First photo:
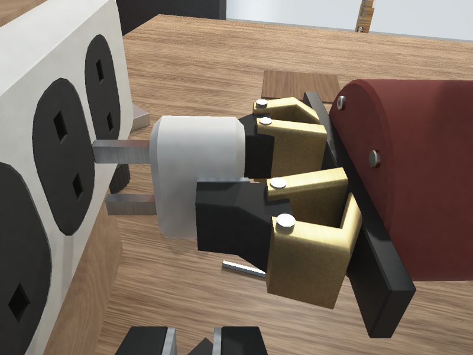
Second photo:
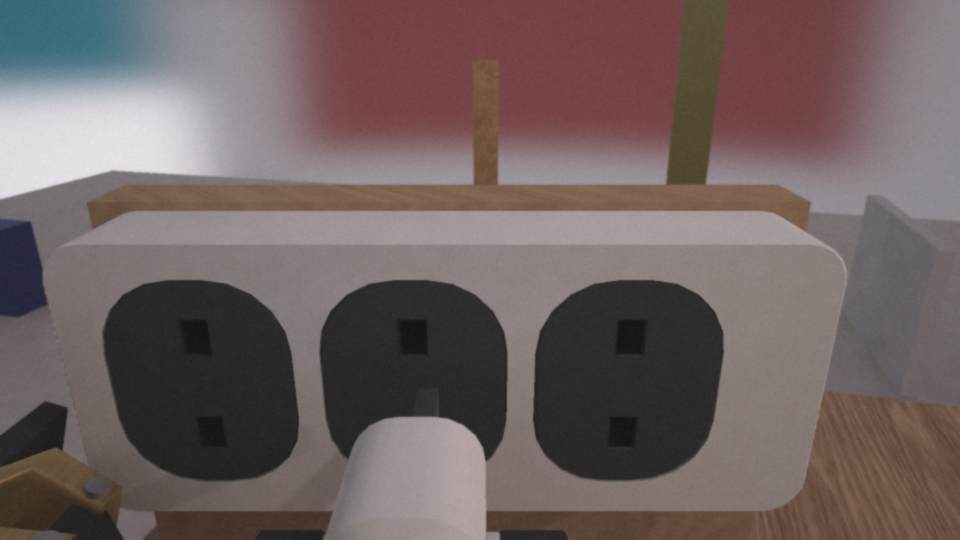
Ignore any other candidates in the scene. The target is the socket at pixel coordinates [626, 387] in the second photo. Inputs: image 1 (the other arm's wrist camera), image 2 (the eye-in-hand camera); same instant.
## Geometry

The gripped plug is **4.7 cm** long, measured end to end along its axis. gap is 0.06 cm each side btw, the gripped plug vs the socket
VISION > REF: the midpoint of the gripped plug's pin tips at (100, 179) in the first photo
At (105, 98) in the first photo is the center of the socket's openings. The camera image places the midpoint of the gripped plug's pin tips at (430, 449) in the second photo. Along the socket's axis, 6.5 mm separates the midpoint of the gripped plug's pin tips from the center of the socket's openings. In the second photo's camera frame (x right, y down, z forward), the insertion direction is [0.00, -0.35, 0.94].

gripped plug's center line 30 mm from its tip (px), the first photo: (191, 180)
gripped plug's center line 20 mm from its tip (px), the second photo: (421, 520)
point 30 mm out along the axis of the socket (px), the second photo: (666, 484)
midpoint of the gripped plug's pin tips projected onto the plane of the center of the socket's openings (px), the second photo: (432, 430)
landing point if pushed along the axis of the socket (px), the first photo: (80, 179)
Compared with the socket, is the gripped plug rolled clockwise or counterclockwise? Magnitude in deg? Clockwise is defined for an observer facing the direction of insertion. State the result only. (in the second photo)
0.0°
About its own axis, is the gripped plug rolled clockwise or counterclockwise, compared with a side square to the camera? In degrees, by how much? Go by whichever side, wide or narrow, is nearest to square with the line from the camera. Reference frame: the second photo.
counterclockwise, 7.3°
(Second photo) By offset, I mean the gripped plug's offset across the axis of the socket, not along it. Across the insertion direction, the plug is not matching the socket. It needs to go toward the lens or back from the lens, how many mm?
Toward the lens, 4.8 mm.
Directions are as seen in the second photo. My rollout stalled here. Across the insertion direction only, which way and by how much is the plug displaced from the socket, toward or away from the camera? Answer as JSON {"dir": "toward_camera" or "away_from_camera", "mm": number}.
{"dir": "away_from_camera", "mm": 4.8}
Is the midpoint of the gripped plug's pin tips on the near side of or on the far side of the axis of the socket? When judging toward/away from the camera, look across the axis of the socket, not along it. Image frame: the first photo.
near side
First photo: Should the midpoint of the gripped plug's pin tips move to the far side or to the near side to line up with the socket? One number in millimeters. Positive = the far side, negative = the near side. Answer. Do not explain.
+28.9
